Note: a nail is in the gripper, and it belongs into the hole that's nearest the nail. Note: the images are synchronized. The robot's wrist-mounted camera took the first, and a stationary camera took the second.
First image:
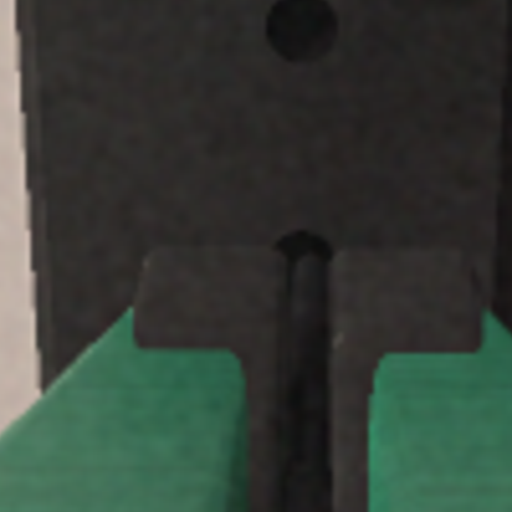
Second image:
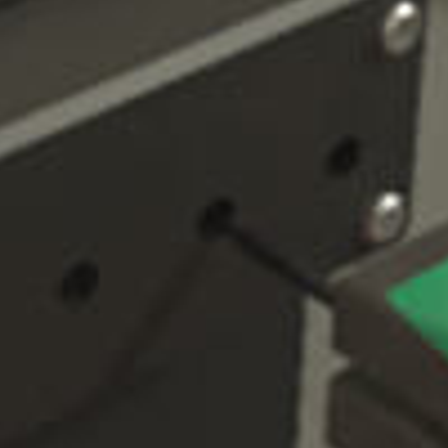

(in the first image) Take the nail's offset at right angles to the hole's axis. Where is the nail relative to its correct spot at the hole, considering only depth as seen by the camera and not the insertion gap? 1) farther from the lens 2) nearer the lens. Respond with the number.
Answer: 2
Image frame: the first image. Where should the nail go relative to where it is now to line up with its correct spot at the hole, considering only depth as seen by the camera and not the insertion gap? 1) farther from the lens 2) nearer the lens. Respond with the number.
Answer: 1
